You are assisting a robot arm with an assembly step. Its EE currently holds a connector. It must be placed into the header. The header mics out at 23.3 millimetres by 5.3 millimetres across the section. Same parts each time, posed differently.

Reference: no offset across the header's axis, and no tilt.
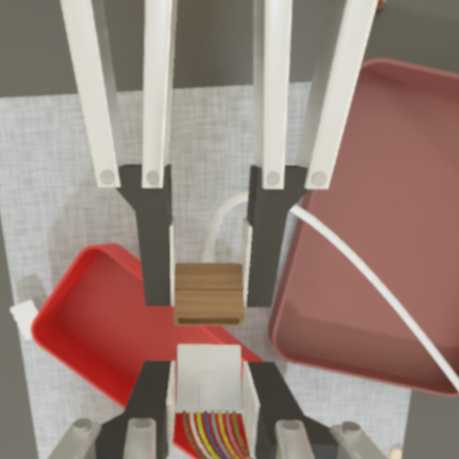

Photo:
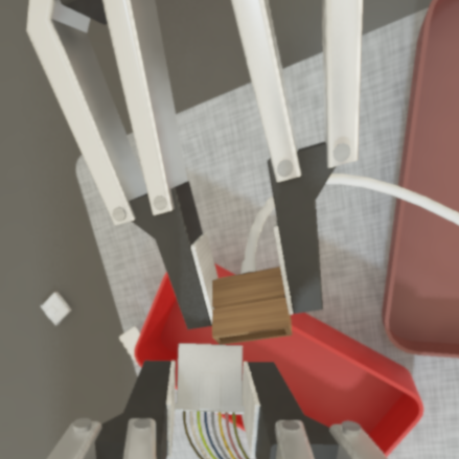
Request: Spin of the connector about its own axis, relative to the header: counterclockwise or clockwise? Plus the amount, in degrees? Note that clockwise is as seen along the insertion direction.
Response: clockwise, 22 deg

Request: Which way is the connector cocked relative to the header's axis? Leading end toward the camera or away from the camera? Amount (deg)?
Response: toward, 3 deg

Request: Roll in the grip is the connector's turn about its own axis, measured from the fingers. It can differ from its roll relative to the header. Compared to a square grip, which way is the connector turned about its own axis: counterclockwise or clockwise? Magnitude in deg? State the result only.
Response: 0 deg

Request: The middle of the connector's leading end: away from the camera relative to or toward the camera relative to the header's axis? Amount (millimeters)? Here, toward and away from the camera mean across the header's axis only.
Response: away, 7.4 mm
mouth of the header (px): (252, 336)

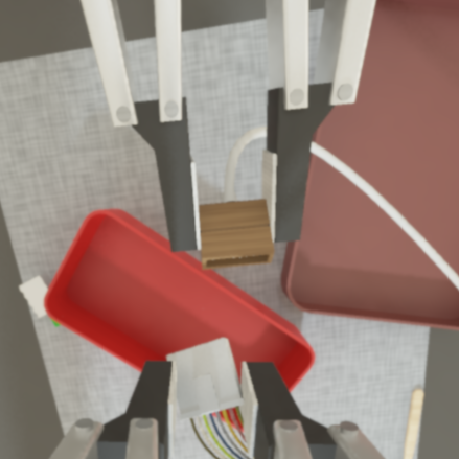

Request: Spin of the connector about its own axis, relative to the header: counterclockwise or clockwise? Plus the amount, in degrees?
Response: counterclockwise, 19 deg

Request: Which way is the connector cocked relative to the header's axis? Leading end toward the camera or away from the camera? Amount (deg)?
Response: toward, 7 deg

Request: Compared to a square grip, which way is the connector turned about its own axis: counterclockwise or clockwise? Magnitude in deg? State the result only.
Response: counterclockwise, 20 deg

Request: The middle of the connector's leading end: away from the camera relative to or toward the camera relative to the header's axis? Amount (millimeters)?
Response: away, 4.3 mm
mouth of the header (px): (237, 260)

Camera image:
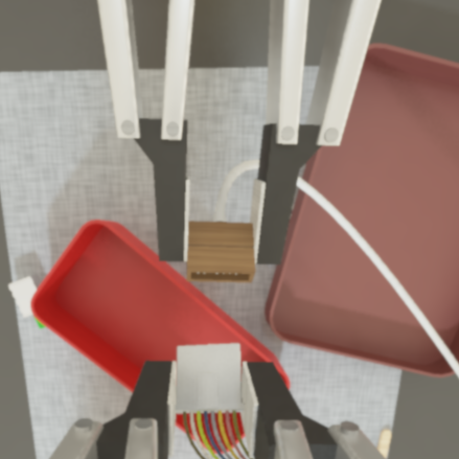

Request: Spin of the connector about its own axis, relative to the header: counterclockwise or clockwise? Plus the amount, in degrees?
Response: counterclockwise, 11 deg

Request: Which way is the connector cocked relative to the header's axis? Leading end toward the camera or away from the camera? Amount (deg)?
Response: 0 deg

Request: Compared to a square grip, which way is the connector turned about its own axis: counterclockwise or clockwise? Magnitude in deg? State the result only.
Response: counterclockwise, 9 deg

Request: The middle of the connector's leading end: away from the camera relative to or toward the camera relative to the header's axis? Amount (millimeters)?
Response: away, 1.1 mm
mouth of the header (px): (220, 276)

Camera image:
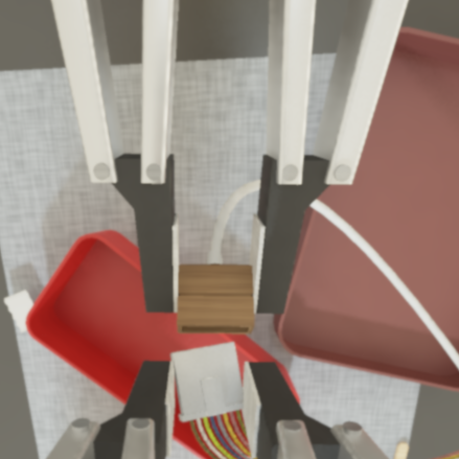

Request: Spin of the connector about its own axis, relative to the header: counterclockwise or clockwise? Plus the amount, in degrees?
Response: clockwise, 10 deg

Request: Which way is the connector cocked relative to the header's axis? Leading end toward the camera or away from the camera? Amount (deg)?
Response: toward, 18 deg

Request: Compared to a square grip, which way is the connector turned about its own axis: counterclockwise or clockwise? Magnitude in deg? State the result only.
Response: clockwise, 12 deg

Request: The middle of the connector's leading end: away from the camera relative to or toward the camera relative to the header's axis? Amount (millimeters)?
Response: away, 6.0 mm
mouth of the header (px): (215, 329)

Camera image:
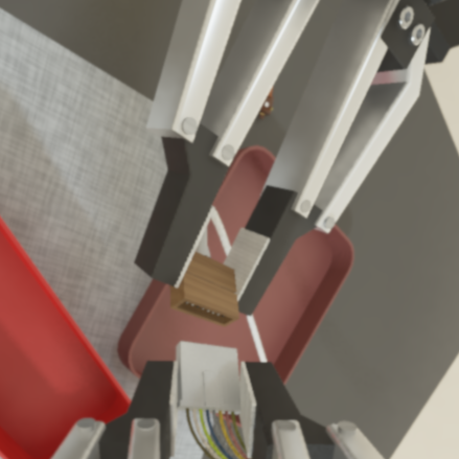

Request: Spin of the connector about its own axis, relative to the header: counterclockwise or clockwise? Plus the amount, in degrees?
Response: counterclockwise, 16 deg

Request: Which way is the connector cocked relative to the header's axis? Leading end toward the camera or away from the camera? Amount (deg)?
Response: 0 deg

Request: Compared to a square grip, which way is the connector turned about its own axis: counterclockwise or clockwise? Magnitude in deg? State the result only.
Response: clockwise, 22 deg

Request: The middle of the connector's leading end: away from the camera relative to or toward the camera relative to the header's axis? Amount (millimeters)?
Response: away, 6.1 mm
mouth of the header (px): (206, 313)

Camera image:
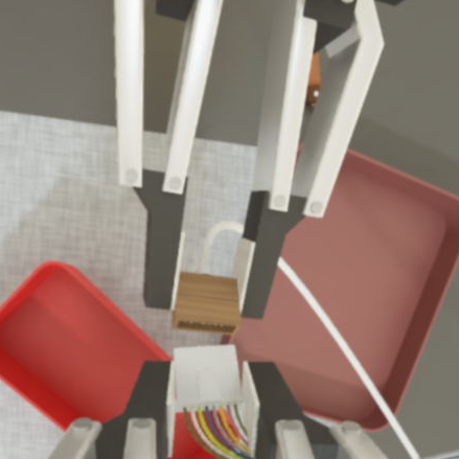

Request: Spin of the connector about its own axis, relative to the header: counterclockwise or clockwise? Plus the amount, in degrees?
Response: counterclockwise, 13 deg

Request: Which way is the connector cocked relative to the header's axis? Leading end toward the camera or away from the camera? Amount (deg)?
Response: away, 8 deg

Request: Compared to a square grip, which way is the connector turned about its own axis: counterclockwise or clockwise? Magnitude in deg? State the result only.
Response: counterclockwise, 1 deg

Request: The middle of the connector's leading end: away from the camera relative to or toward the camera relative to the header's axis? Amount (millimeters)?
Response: toward, 1.1 mm
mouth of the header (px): (206, 327)

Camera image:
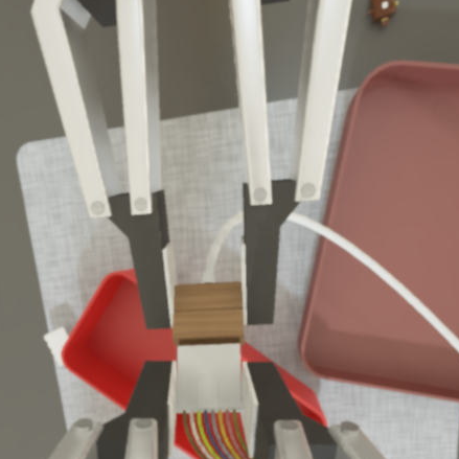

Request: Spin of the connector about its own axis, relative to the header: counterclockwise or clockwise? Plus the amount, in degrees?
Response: 0 deg

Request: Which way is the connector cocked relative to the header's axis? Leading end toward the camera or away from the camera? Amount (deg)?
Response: 0 deg

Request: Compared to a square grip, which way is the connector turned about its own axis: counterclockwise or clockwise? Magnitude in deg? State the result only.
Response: counterclockwise, 7 deg

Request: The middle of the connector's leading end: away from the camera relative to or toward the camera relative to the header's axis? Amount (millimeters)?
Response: away, 0.1 mm
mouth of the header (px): (208, 341)
